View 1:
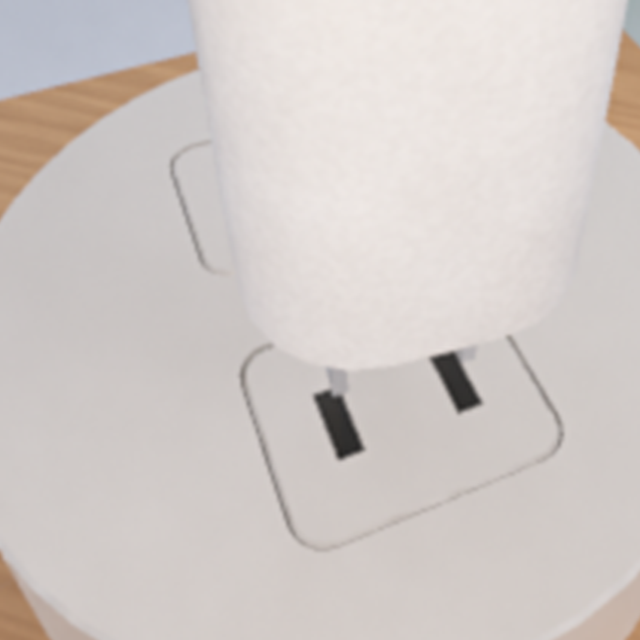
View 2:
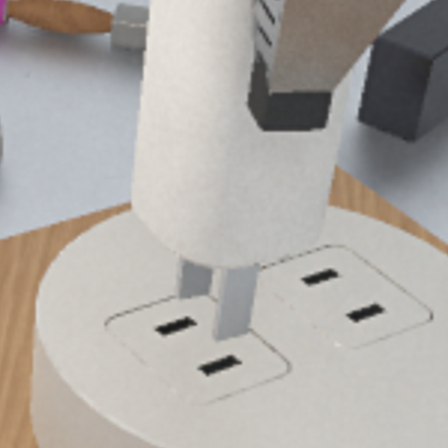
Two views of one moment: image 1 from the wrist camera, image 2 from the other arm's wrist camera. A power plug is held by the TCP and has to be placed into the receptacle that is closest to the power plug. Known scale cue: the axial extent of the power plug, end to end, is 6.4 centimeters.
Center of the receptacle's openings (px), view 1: (397, 399)
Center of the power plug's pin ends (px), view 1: (396, 352)
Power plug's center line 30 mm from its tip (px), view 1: (396, 129)
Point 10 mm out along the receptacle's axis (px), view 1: (397, 341)
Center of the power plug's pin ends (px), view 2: (210, 316)
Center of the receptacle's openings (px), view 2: (197, 345)
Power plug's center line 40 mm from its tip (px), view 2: (243, 97)
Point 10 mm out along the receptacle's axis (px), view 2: (204, 296)
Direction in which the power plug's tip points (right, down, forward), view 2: [-0.07, 0.73, 0.68]
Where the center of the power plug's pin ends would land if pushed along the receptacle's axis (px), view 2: (206, 344)
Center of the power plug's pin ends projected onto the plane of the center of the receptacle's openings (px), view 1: (396, 385)
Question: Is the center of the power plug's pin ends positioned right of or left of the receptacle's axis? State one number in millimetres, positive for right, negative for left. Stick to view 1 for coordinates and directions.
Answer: 0
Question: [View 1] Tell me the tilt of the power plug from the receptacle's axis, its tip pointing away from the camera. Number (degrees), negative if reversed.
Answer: 0
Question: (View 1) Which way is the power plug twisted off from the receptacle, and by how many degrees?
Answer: Clockwise, 7°
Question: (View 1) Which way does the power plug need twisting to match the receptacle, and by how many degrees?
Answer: Counterclockwise, 7°
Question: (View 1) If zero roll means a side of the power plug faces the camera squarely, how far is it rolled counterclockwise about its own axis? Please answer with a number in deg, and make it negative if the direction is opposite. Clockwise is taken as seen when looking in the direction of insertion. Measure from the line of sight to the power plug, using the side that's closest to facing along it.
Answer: +16
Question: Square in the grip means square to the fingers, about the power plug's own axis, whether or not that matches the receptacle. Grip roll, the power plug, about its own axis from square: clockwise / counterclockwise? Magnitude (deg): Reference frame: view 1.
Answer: Counterclockwise, 16°
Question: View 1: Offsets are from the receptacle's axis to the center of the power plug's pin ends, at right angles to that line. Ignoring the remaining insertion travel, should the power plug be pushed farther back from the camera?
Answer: No.
